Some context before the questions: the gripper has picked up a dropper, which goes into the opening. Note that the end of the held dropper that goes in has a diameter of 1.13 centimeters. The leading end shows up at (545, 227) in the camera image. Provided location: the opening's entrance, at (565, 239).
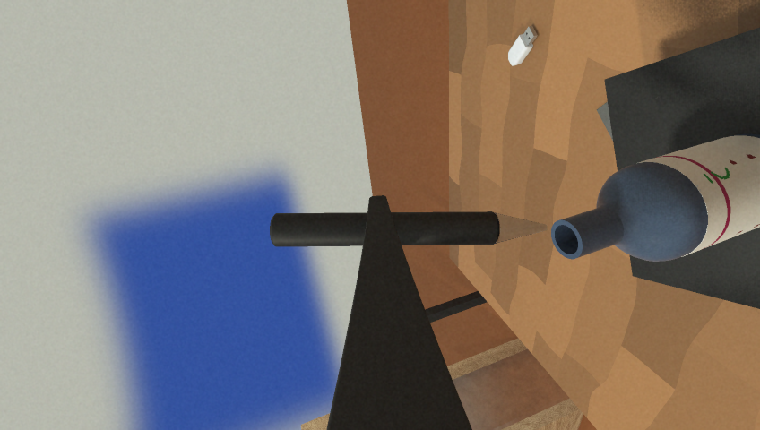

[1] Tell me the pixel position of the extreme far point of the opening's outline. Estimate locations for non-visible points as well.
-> (556, 242)

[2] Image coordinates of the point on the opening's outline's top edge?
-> (559, 225)

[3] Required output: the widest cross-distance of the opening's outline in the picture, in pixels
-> 31

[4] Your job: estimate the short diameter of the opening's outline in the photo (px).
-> 20

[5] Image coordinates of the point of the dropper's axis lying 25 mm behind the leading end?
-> (477, 228)

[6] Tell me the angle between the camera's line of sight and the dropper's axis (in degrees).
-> 64

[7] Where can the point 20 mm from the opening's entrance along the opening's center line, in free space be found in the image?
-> (522, 254)

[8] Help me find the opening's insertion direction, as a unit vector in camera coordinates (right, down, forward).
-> [0.94, -0.26, 0.23]

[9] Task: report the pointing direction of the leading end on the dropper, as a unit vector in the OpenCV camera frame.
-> [1.00, -0.01, 0.03]

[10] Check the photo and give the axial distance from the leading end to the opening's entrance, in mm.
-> 12.8

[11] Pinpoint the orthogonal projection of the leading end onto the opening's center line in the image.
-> (538, 248)

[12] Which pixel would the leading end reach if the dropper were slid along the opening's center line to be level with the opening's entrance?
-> (574, 218)

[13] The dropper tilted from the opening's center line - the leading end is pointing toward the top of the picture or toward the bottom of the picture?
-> down

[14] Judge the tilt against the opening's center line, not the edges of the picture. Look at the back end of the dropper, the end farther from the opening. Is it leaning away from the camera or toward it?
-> Away

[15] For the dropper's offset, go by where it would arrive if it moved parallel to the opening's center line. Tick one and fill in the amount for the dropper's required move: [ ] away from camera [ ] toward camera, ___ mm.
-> Away from camera, 8.9 mm

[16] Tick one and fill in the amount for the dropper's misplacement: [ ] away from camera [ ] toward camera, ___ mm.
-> Toward camera, 8.9 mm
